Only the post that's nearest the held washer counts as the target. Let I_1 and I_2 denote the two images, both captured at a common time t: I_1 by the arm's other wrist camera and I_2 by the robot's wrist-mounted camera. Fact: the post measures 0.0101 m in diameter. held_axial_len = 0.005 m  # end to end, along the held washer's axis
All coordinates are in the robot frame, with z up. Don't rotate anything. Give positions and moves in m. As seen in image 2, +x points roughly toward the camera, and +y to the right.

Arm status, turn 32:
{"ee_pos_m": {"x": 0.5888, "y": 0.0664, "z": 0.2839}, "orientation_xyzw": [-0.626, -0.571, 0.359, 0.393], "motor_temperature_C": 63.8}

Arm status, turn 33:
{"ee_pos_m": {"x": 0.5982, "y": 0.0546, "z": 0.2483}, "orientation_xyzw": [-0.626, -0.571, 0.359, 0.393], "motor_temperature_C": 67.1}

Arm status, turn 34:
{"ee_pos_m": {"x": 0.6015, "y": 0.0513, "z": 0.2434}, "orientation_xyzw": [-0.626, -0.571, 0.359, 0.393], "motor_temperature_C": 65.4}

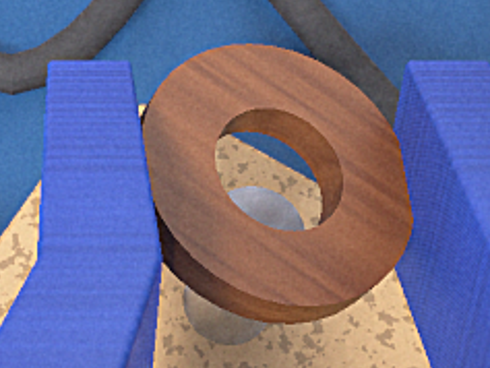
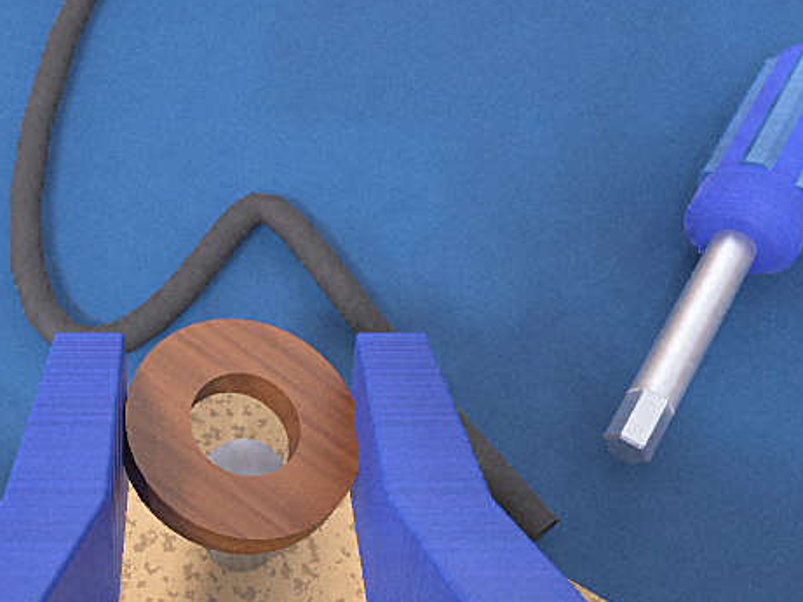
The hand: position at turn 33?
{"x": 0.5982, "y": 0.0546, "z": 0.2483}
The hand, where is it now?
{"x": 0.6015, "y": 0.0513, "z": 0.2434}
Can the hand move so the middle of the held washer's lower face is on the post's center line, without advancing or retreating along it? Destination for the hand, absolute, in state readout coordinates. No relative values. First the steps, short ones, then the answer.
Now at {"x": 0.6015, "y": 0.0513, "z": 0.2434}
Move by {"x": 0.0002, "y": 0.0012, "z": 0.0000}
x: 0.6015 + 0.0002 = 0.6017
y: 0.0513 + 0.0012 = 0.0525
z: 0.2434 + 0.0000 = 0.2434
So: {"x": 0.6017, "y": 0.0525, "z": 0.2434}
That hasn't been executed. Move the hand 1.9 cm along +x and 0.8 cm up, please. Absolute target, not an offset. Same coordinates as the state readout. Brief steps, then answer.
Now at {"x": 0.6015, "y": 0.0513, "z": 0.2434}
Move by {"x": 0.0190, "y": 0.0000, "z": 0.0080}
x: 0.6015 + 0.0190 = 0.6205
y: 0.0513 + 0.0000 = 0.0513
z: 0.2434 + 0.0080 = 0.2514
So: {"x": 0.6205, "y": 0.0513, "z": 0.2514}
